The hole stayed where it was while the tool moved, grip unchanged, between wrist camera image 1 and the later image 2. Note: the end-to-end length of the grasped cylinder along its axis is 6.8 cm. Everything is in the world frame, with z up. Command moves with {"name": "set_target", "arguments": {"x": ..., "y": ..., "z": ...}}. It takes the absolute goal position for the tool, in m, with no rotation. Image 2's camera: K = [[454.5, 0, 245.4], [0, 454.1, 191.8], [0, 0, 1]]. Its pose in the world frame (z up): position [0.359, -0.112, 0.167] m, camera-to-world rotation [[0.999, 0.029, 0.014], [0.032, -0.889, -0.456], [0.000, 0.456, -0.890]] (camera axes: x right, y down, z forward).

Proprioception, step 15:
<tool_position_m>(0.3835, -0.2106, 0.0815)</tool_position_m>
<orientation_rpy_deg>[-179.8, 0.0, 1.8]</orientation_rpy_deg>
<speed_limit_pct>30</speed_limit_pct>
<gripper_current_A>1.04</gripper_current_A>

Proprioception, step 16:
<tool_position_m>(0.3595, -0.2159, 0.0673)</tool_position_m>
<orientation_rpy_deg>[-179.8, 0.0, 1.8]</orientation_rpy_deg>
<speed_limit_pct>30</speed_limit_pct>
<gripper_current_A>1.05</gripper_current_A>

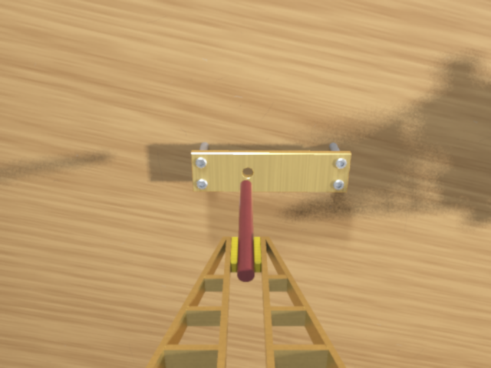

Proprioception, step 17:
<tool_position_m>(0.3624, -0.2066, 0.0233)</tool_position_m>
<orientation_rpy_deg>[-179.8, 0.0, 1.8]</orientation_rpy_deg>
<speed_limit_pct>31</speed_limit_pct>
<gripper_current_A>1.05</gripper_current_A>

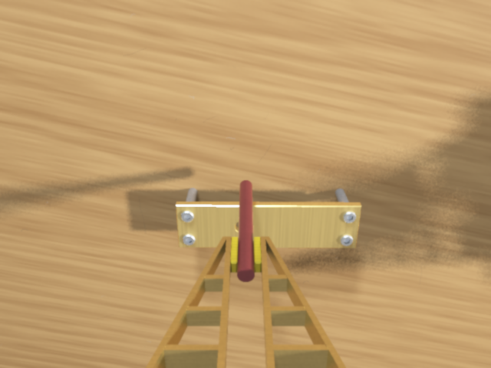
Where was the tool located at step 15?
(0.3835, -0.2106, 0.0815)
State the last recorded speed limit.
31%
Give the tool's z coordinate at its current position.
0.0233
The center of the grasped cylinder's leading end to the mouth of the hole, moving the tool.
{"name": "set_target", "arguments": {"x": 0.3610, "y": -0.2295, "z": 0.0231}}
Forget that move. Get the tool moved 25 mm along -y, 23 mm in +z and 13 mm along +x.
{"name": "set_target", "arguments": {"x": 0.3754, "y": -0.2316, "z": 0.0463}}
